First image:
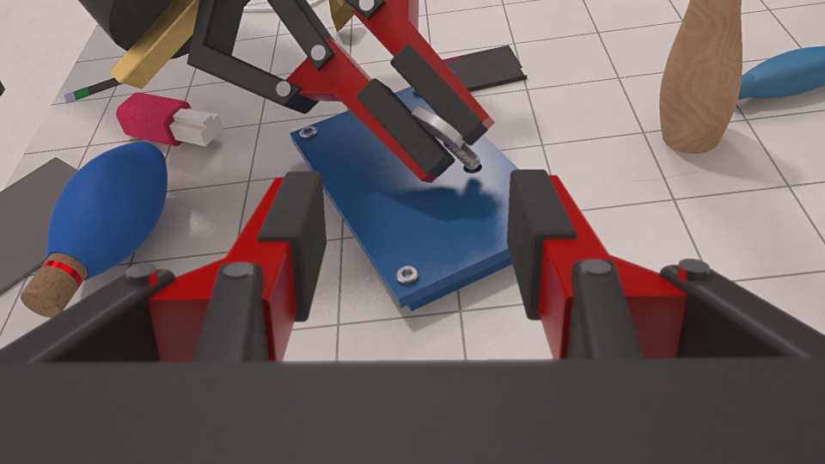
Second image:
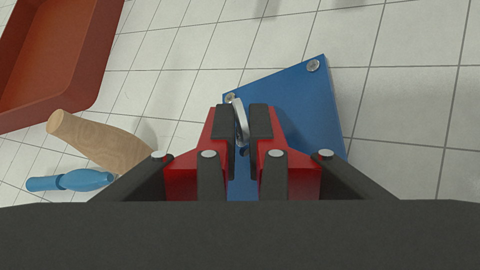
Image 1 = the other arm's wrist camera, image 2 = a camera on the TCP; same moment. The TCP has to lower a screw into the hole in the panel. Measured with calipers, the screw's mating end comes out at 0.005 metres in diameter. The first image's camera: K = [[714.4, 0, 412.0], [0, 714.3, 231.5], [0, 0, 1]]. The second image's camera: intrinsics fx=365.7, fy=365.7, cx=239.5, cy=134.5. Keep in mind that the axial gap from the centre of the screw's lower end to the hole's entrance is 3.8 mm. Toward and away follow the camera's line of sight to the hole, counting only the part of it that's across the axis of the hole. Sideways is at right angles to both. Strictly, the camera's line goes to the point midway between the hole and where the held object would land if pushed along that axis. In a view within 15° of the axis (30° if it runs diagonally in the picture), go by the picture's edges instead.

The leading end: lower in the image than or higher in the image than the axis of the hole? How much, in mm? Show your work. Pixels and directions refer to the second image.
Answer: Leading end at [241, 142], hole at [244, 150]
Gap along the axis ≈ 3.8 mm
Pushed straight in, it lands at [245, 145]
Its miss has a component of 4.9 px toward the top of the picture
Scale that way ≈ 2.16 px/mm
Offset = 4.9 / 2.16 = 2.3 mm
Answer: higher, 2.3 mm
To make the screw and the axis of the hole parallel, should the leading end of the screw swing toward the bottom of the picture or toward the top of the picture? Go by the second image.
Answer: up
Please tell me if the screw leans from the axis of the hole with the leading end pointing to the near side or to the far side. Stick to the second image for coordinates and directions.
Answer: far side
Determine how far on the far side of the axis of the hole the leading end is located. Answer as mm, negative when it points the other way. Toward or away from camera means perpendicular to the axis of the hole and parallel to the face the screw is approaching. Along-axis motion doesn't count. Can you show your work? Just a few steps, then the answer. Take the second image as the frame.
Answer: The second image: leading end at [241, 142], hole at [244, 150]
The first image: leading end at [474, 163], hole at [472, 167]
Let g be the gap along the axis, d the offset away from the second image's camera, and s the offset downward in the second image
s ≈ -2.3 mm
In the second image it looks 3.5 mm out along the axis: 0.62 g + 0.78 d + 0.01 s = 3.5
In the first image it looks 1.3 mm out along the axis: 0.77 g - 0.21 d + 0.6 s = 1.3
Solving: g = 3.9 mm, d = 1.4 mm
Answer: 1.4
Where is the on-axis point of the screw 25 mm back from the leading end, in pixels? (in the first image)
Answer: [428, 119]
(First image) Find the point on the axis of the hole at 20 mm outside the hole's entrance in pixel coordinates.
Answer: [468, 116]
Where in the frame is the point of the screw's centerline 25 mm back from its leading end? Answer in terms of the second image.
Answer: [241, 115]
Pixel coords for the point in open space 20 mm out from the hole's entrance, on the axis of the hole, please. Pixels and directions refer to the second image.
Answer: [220, 133]
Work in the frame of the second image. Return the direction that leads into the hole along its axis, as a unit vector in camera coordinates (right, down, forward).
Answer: [0.52, 0.40, 0.76]
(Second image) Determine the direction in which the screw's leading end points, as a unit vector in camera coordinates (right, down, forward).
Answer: [0.01, 0.44, 0.90]
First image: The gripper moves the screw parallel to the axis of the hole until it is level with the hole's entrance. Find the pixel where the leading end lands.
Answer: [474, 172]
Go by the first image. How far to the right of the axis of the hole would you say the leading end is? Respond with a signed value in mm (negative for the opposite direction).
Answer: 0.6
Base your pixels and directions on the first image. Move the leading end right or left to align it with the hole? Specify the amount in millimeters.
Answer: left, 0.6 mm
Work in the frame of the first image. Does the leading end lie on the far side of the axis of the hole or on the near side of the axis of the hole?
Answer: near side
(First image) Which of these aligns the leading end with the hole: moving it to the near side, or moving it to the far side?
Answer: far side
